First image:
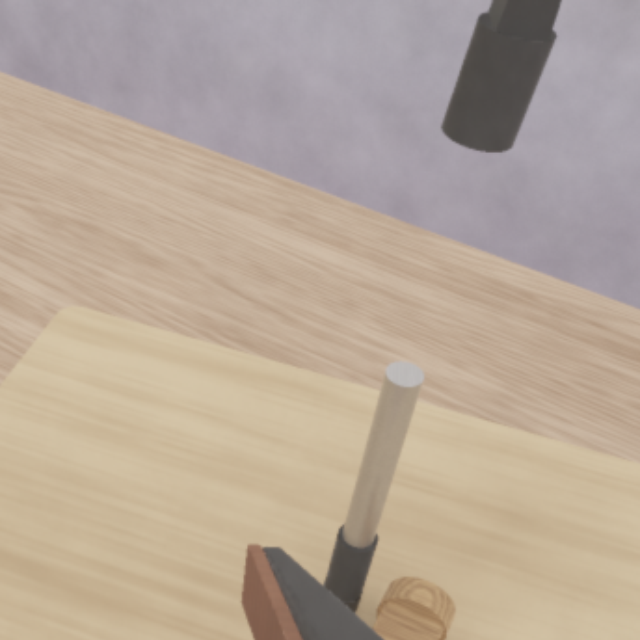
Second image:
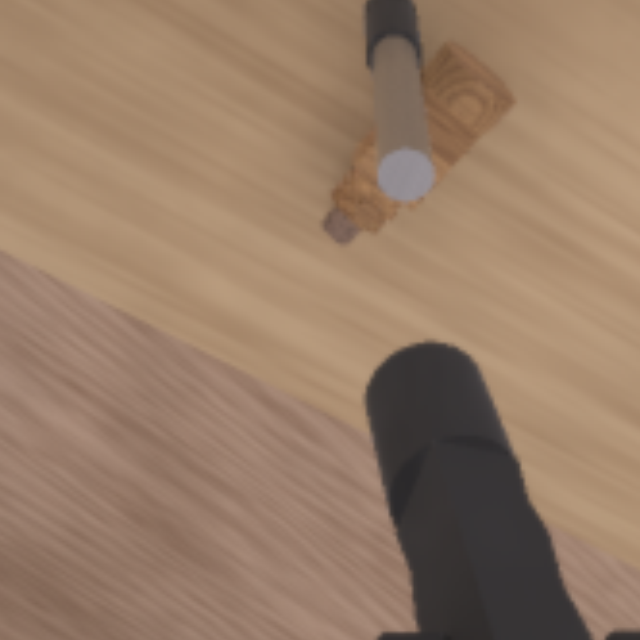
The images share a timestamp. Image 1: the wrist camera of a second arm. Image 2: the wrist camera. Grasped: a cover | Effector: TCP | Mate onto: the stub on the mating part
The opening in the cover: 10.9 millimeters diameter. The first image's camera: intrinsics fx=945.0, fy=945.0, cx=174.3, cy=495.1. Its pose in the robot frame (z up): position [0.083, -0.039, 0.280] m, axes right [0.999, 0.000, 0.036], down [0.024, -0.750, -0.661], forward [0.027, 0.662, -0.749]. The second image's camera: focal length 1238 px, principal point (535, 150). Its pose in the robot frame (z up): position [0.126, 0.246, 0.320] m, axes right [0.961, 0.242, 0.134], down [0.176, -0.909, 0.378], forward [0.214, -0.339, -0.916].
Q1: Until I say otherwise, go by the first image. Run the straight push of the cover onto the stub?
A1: Not yet. Swing the cover's rear end 4 degrees to the left and 5 degrees nearer to the camera, pivoting on its leading end. Shift the cover 0.0007 m to the left and 0.0014 m further from the camera. Then guide it straight on.
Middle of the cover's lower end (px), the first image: (476, 136)
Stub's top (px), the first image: (404, 373)
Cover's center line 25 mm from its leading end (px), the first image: (521, 15)
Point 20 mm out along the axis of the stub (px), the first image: (421, 315)
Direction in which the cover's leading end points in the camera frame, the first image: [-0.14, 0.70, 0.70]
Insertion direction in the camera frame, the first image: [-0.04, 0.66, 0.75]
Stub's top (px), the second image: (406, 175)
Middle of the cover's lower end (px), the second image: (424, 394)
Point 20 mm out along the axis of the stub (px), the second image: (410, 222)
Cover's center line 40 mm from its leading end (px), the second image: (487, 591)
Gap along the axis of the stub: 0.0700 m
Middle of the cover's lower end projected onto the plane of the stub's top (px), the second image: (405, 183)
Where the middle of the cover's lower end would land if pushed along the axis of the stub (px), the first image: (406, 377)
